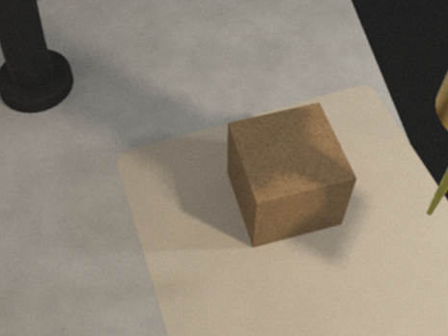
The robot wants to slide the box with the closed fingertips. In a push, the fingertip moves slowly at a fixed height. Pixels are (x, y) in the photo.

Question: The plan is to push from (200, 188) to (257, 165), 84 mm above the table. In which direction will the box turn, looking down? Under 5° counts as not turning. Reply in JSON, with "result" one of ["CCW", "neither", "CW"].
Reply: {"result": "neither"}
